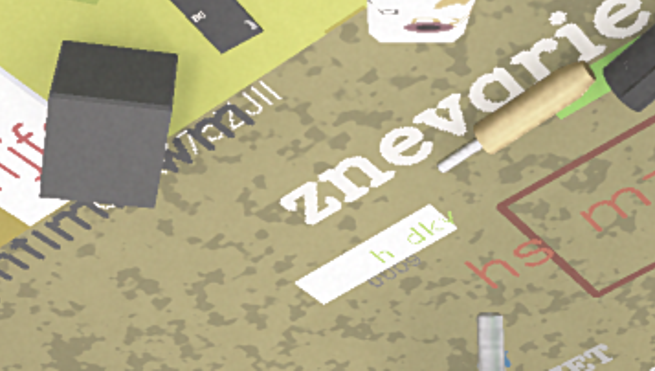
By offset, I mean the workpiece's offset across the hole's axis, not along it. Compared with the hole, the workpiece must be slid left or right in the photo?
Left
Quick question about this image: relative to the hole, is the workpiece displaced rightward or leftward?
It's displaced rightward.
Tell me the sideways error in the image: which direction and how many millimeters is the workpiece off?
Right, 9 mm
